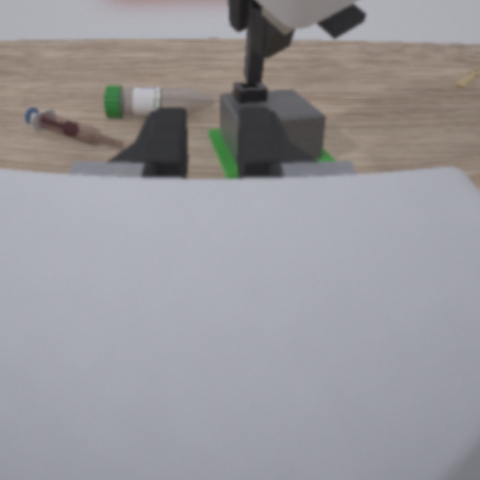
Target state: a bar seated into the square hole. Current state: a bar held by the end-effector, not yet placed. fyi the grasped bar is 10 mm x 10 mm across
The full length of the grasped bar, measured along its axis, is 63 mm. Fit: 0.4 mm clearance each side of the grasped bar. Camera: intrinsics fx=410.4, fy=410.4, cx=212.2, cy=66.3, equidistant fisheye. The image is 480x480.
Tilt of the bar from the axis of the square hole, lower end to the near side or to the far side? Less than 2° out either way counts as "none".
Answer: Far side
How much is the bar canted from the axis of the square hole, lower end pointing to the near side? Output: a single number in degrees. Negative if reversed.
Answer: -36
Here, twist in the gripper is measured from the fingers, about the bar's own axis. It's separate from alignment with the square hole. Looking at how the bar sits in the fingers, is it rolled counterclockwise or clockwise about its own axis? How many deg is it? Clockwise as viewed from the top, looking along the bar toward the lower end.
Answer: Hard to tell from this view: probably between 30° clockwise and 23° counterclockwise. A closer look or another angle would help.
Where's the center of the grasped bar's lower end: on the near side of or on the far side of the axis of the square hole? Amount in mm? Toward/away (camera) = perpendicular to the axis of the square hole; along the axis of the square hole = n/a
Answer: Unclear from this view: somewhere between 5.0 mm to the near side and 12.0 mm to the far side. A closer look or another angle would help.
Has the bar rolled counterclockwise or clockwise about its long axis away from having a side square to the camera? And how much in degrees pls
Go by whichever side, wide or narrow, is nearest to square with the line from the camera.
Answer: Hard to tell from this view: probably between 14° clockwise and 39° counterclockwise. A closer look or another angle would help.
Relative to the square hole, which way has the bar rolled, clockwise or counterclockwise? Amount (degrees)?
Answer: Can't tell exactly from this view: probably between 40° clockwise and 14° counterclockwise. I'd look again from closer, or from another side.
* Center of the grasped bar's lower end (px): (252, 78)
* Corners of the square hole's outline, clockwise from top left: (239, 83), (255, 82), (260, 87), (243, 88)
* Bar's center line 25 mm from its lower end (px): (255, 52)
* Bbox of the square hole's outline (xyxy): [239, 82, 260, 88]
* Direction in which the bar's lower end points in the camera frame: [0.01, 0.64, 0.77]
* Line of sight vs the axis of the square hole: 74°
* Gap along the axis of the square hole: 4.9 mm
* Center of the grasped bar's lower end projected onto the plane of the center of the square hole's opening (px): (252, 85)
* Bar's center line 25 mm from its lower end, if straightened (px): (253, 39)
